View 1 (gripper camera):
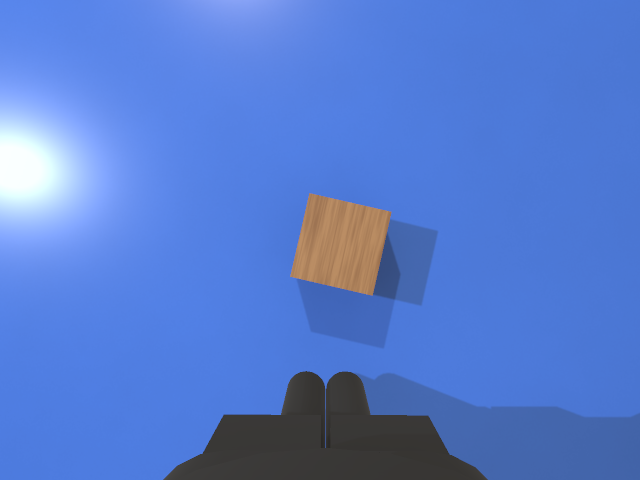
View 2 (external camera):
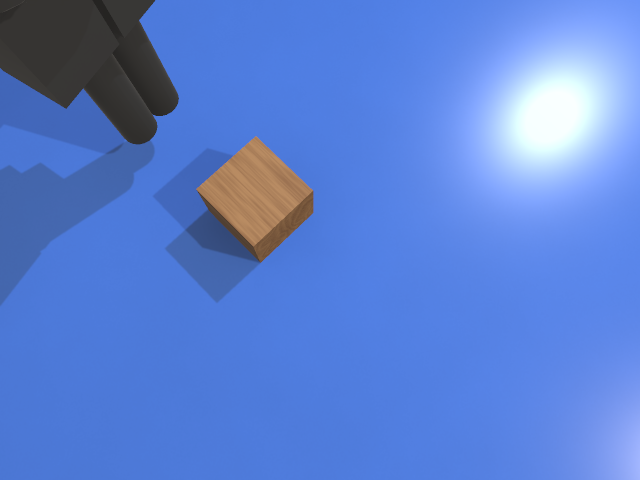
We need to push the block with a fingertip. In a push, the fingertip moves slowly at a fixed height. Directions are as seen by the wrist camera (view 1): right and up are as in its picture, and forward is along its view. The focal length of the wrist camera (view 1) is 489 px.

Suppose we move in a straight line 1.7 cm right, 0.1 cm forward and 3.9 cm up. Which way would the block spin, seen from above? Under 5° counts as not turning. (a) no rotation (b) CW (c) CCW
c

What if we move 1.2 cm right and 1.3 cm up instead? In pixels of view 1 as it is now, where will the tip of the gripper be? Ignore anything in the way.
[361, 352]

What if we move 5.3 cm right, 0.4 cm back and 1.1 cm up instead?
[485, 361]

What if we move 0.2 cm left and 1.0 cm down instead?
[318, 420]

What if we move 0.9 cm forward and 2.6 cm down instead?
[325, 453]
